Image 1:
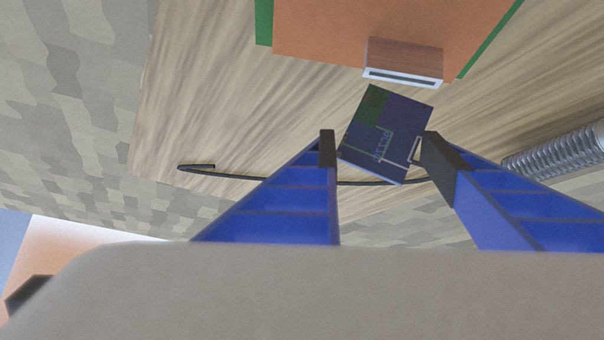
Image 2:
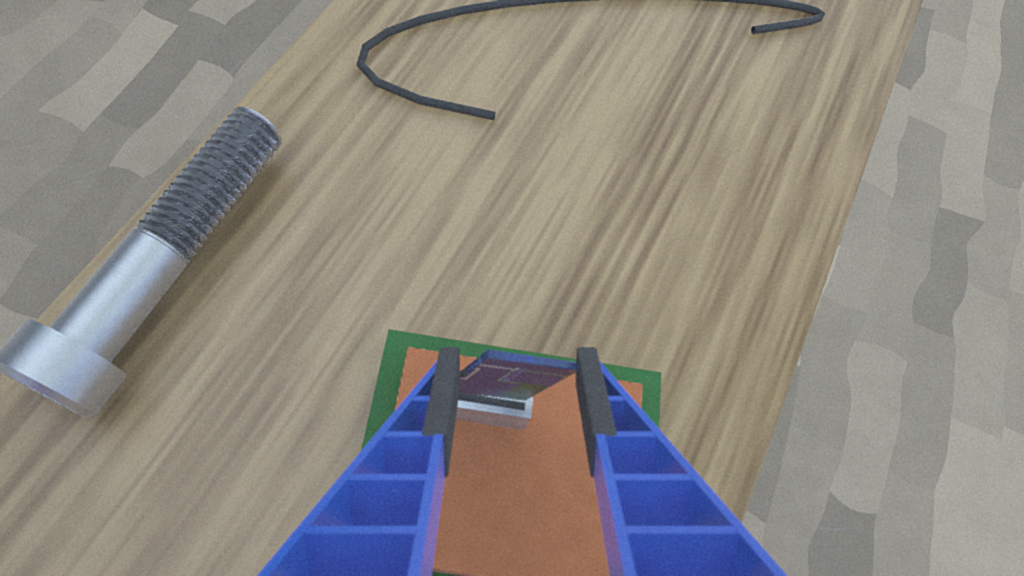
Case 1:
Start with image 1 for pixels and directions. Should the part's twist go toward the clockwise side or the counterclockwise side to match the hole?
clockwise
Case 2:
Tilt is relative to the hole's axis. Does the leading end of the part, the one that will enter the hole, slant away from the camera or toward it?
away
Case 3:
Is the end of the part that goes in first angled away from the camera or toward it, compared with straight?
away
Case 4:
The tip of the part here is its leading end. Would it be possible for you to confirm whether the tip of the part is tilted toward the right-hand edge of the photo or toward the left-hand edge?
It is tilted toward the right-hand edge.
